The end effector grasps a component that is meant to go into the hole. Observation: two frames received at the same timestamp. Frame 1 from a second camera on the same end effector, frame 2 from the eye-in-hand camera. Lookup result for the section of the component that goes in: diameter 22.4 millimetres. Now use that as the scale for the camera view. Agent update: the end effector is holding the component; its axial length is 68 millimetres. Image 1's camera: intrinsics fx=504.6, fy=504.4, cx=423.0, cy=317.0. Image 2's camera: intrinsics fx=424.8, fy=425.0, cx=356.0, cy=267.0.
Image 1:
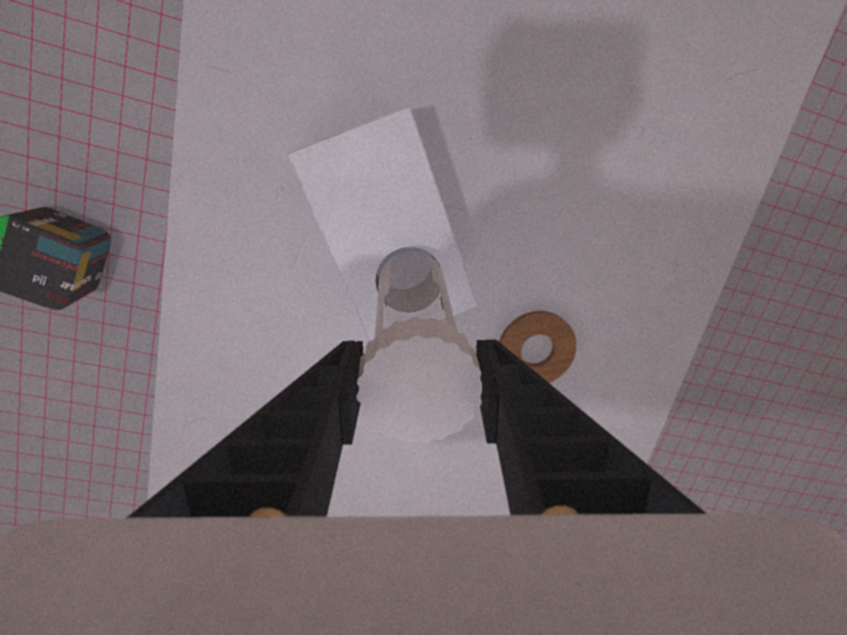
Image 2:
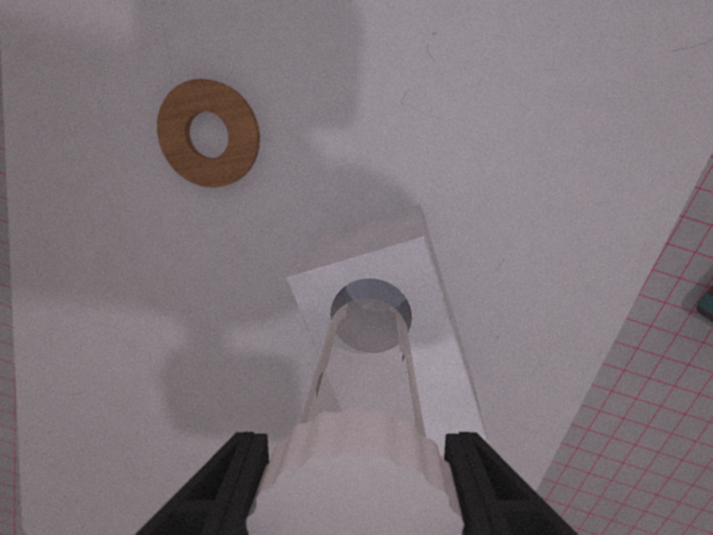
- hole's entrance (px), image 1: (409, 280)
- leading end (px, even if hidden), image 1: (411, 282)
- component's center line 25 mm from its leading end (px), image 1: (414, 311)
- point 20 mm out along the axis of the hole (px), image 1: (415, 297)
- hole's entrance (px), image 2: (370, 316)
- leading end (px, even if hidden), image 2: (367, 335)
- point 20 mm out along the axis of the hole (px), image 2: (363, 350)
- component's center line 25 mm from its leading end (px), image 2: (365, 379)
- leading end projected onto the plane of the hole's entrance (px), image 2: (370, 322)
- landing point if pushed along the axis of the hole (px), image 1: (409, 275)

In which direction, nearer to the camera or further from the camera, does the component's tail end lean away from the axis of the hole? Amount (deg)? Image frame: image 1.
4° further

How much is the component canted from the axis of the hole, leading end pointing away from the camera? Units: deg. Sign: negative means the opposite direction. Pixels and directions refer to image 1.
-4

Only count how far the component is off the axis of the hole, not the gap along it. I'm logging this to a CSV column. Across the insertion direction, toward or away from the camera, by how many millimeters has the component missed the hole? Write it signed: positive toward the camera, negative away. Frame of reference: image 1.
1.6

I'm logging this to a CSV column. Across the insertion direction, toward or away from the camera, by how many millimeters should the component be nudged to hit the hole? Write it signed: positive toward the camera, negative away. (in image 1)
-1.6

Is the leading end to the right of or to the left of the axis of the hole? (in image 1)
right

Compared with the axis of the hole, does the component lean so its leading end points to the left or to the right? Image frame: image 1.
right
